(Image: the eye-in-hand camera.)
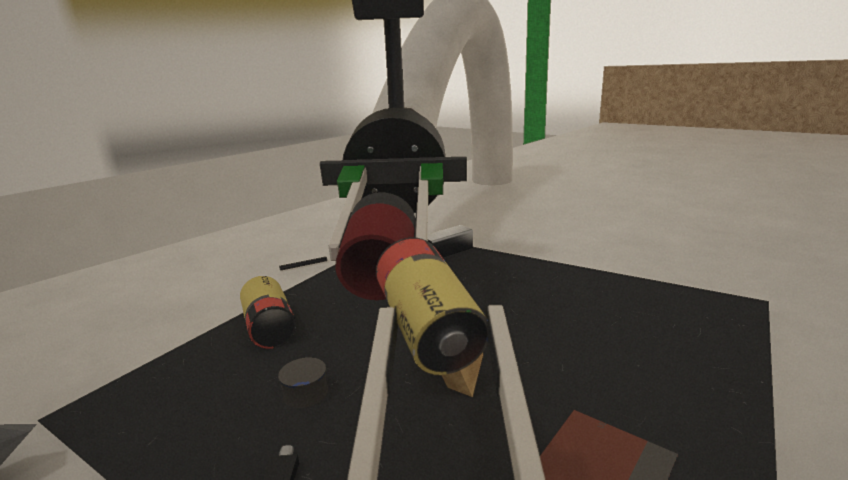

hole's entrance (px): (374, 268)
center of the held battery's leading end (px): (407, 266)
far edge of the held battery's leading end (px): (404, 294)
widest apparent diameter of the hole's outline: 68 px
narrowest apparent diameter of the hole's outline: 56 px
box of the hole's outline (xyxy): [340, 239, 407, 296]
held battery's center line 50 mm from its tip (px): (443, 326)
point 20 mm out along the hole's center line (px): (369, 291)
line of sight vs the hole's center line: 33°
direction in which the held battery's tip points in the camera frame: [-0.32, -0.45, 0.84]
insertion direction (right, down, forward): [0.02, -0.48, 0.88]
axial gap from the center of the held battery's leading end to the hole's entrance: 5.4 mm
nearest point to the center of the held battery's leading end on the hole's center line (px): (372, 274)
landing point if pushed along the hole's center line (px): (408, 260)
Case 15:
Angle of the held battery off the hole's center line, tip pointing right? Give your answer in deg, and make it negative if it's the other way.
-19
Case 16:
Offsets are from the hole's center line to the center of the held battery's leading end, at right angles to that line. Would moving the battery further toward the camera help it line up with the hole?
No
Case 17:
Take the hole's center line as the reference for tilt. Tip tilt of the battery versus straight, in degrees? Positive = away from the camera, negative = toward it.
+4°
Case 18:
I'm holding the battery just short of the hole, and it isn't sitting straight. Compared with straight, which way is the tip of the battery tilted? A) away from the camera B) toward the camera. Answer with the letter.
A
